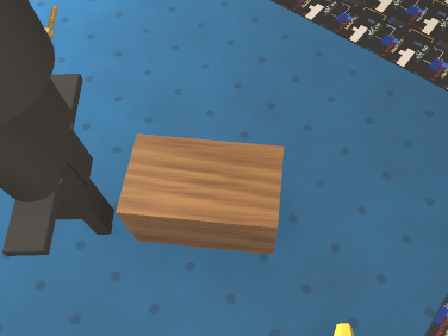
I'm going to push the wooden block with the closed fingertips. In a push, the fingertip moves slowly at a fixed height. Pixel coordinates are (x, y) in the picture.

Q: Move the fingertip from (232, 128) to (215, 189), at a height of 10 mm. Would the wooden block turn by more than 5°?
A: No
